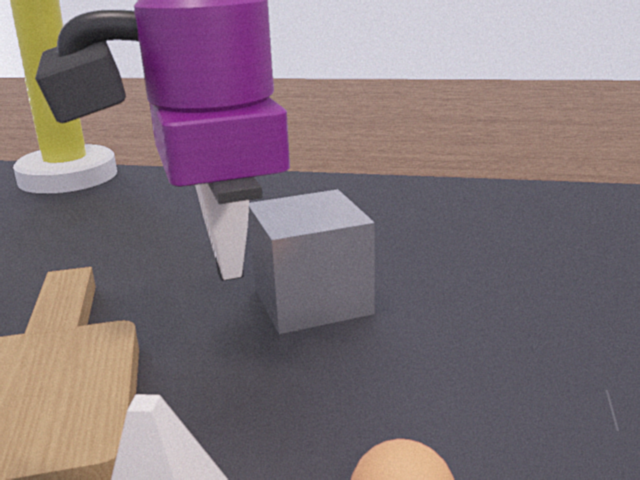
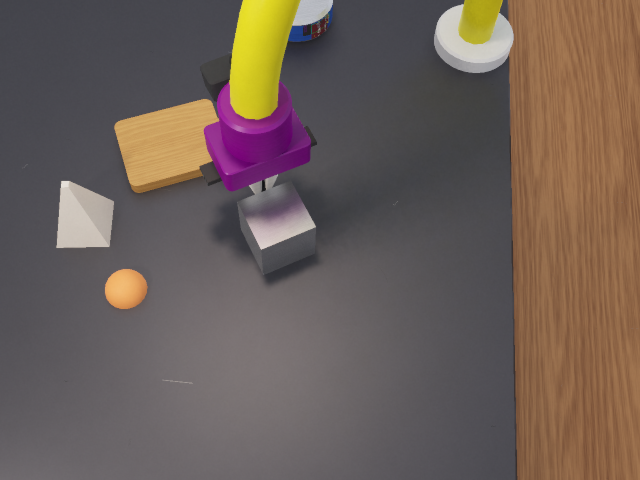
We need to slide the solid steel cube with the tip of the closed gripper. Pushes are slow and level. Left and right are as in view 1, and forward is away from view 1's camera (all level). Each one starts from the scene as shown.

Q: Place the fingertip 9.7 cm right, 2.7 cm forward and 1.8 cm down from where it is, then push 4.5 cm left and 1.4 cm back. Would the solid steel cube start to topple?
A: No

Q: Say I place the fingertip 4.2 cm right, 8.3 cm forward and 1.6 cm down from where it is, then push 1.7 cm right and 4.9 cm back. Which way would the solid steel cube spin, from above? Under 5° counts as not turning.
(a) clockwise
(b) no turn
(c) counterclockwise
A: a

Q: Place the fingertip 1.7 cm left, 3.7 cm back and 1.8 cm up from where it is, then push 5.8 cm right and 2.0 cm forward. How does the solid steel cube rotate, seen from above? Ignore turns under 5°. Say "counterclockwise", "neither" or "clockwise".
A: counterclockwise

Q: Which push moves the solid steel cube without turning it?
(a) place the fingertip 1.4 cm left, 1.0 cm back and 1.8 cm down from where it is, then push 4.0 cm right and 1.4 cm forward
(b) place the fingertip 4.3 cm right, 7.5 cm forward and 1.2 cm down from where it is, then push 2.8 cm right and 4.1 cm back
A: (a)

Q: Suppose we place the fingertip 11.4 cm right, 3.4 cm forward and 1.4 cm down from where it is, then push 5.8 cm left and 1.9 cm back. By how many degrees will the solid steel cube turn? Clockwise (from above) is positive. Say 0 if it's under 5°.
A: 0

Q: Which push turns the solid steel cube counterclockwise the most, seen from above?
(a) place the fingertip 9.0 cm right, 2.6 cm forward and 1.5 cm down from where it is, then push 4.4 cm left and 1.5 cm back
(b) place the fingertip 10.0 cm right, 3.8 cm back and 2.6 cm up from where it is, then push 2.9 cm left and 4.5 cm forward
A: (b)

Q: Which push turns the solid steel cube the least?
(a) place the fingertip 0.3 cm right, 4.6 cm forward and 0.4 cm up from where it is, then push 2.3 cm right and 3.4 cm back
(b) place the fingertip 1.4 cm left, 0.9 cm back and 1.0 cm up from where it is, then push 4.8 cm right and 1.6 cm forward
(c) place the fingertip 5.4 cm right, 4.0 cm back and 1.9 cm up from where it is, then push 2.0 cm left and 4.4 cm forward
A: (b)

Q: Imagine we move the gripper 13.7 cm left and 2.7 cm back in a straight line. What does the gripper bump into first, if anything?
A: Nothing
